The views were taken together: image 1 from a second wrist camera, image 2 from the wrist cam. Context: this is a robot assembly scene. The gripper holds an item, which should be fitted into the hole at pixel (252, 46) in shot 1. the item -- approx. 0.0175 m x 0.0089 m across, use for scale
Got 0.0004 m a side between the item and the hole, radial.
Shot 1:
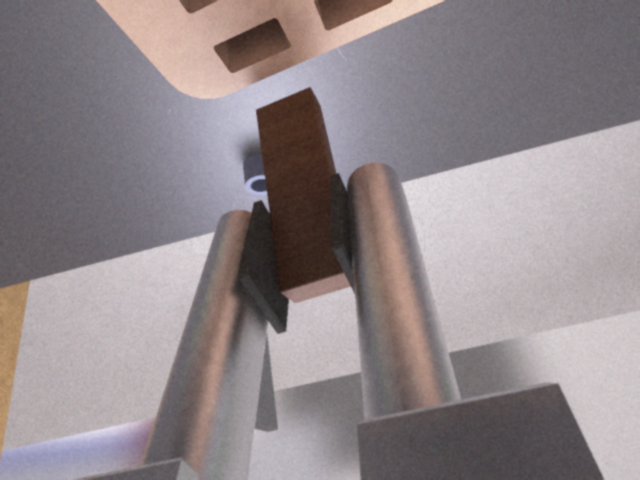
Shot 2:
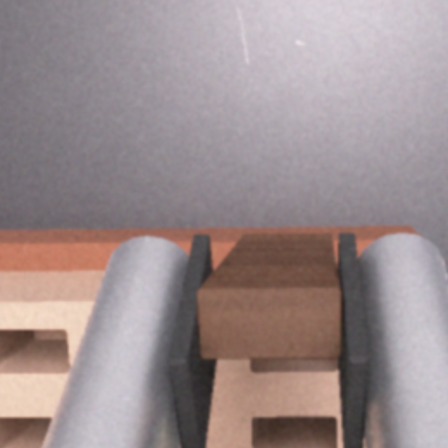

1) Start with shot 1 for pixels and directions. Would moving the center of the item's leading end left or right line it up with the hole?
left

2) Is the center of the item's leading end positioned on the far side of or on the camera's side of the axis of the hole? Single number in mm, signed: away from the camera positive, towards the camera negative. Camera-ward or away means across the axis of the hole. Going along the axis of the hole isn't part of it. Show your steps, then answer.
Shot 1: tip at (288, 108), hole at (252, 46)
Shot 2: tip at (287, 256), hole at (293, 350)
Let g be the gap along the axis, d the offset away from shot 1's camera, and s the offset to the right in shot 1
s ≈ 7.0 mm
In shot 1 it looks 17.2 mm out along the axis: 0.6 g + 0.8 d - 0.04 s = 17.2
In shot 2 it looks -18.1 mm out along the axis: 0.27 g - 0.95 d - 0.18 s = -18.1
Solving: g = 4.0 mm, d = 18.9 mm
=> +18.9

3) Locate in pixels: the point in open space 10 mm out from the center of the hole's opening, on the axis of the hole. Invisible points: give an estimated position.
(256, 73)

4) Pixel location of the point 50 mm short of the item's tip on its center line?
(316, 258)

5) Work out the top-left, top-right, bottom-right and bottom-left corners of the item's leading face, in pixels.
(254, 109), (310, 85), (321, 106), (268, 128)

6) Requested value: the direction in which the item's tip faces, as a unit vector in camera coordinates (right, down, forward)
[-0.17, -0.86, 0.48]

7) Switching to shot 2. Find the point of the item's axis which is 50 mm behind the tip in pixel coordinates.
(272, 310)

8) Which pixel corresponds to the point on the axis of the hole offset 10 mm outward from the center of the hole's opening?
(291, 363)

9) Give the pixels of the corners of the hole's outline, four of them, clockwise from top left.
(248, 327), (337, 327), (337, 372), (249, 372)

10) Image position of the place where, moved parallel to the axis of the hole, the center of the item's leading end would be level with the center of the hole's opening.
(288, 253)

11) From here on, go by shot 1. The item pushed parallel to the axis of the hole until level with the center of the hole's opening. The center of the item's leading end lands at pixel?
(286, 98)

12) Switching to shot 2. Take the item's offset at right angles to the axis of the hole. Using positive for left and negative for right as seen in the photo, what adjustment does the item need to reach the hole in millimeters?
-1.0 mm
